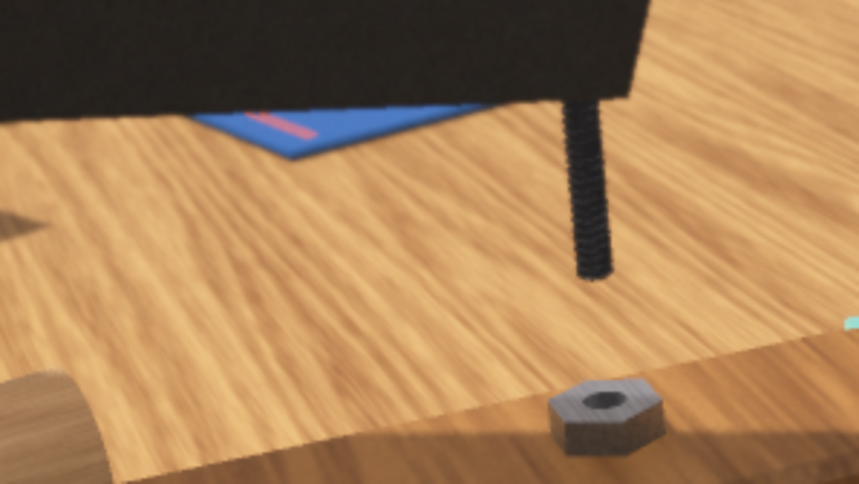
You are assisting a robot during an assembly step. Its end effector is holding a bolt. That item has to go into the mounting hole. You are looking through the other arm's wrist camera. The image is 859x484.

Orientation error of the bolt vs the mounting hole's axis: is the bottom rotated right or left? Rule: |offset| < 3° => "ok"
ok

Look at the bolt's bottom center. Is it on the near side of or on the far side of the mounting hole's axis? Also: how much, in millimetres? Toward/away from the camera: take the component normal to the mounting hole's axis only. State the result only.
0 mm

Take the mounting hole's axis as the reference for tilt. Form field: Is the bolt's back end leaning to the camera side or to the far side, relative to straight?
The back end leans 9° to the camera side.

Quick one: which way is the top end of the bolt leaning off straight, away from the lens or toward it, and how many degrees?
Toward the lens, 9°

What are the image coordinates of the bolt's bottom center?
(595, 273)

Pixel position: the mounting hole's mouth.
(604, 400)

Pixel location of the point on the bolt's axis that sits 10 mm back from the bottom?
(584, 156)

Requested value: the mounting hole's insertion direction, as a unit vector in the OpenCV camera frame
[0.06, 0.98, 0.20]

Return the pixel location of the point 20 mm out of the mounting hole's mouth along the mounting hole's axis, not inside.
(585, 153)

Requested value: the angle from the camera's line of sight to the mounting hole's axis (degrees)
67

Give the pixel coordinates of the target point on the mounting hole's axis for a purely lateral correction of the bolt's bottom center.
(594, 272)

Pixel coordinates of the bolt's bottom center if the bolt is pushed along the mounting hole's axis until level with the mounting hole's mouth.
(605, 400)
